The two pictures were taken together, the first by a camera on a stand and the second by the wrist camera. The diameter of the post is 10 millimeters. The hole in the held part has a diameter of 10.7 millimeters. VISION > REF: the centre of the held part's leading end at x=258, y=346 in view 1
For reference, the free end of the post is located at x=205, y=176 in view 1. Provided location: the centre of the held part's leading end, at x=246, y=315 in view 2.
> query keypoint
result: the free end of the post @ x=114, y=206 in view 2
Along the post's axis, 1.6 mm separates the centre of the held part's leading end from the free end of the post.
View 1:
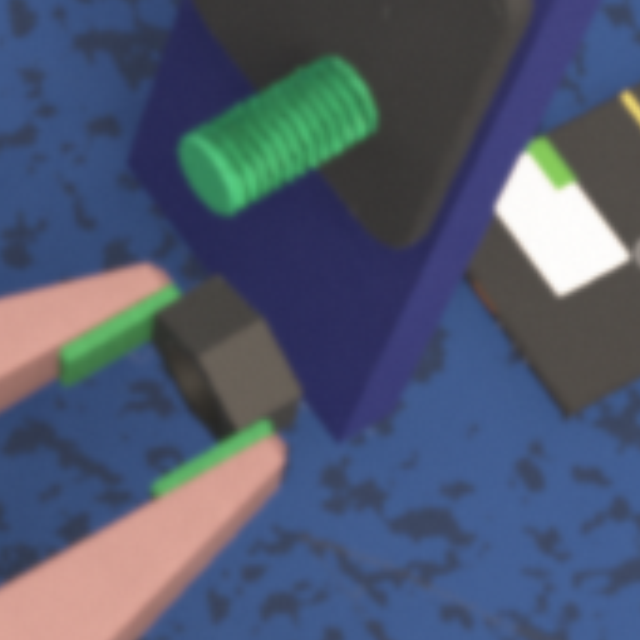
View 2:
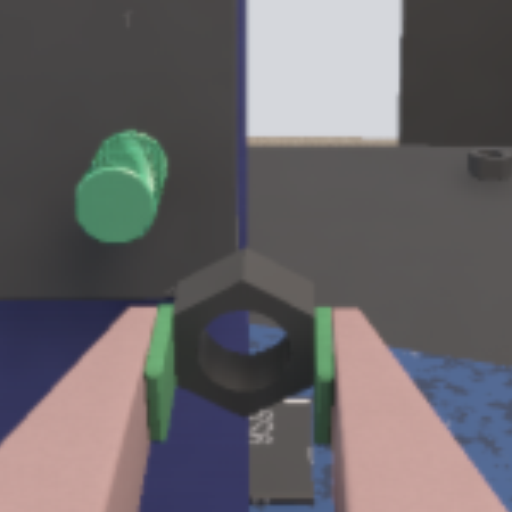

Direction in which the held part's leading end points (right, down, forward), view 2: [0.01, -0.49, 0.87]
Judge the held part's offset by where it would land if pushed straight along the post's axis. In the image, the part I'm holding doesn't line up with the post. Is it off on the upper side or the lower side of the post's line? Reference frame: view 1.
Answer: lower
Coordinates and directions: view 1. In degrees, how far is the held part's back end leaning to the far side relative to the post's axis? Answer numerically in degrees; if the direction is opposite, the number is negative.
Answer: 8
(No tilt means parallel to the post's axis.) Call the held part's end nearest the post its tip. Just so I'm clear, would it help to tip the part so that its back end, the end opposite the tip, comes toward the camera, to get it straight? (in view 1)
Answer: Yes
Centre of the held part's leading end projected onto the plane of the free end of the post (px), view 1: x=270, y=339
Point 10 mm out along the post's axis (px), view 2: x=103, y=232
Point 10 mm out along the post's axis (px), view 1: x=130, y=219
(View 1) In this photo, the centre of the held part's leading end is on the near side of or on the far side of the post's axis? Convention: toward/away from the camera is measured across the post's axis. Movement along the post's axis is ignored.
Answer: Far side
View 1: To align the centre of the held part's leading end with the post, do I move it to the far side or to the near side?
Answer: Near side
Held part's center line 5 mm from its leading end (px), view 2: x=244, y=336
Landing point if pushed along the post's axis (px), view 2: x=246, y=310
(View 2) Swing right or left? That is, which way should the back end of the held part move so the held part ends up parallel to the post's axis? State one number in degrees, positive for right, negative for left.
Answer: 0
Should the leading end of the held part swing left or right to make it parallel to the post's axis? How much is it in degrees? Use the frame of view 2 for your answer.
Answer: 0 degrees
